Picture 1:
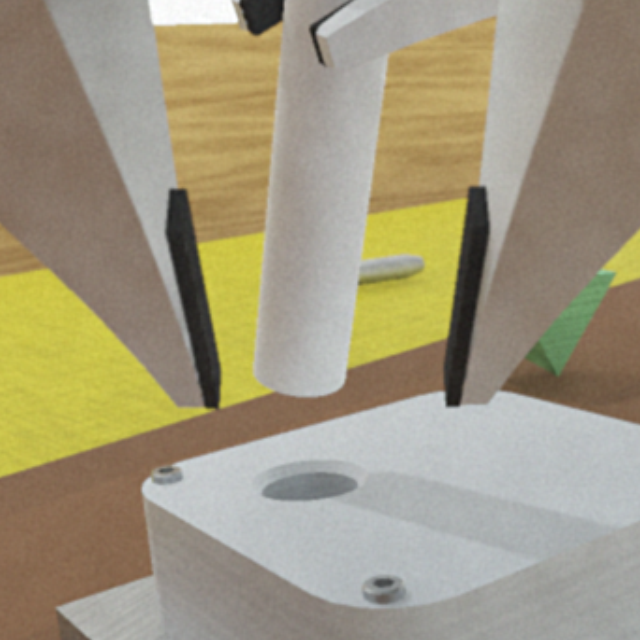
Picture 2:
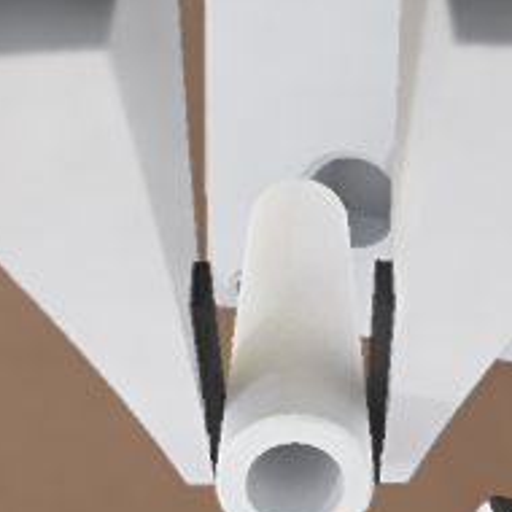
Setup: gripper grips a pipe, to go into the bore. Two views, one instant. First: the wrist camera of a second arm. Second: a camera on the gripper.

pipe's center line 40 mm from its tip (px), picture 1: (331, 75)
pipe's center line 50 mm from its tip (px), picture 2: (295, 419)
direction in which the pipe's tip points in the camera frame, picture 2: [-0.01, -0.55, 0.83]
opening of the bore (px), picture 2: (350, 206)
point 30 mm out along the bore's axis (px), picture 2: (280, 289)
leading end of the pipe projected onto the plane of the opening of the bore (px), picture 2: (329, 191)
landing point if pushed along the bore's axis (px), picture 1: (307, 471)
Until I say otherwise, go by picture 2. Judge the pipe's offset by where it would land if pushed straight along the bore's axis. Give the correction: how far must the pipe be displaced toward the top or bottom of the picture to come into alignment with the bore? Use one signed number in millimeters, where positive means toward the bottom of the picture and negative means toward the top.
+2 mm
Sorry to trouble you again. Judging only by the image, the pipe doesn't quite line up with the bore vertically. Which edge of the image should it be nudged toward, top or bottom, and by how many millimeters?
Bottom, 2 mm
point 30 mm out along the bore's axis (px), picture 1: (289, 261)
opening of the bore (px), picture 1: (309, 479)
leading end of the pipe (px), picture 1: (299, 374)
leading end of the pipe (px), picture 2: (298, 225)
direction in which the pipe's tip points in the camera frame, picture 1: [-0.12, 0.86, 0.50]
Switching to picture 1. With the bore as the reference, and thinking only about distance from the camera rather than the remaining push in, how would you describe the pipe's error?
Further from the camera than the target
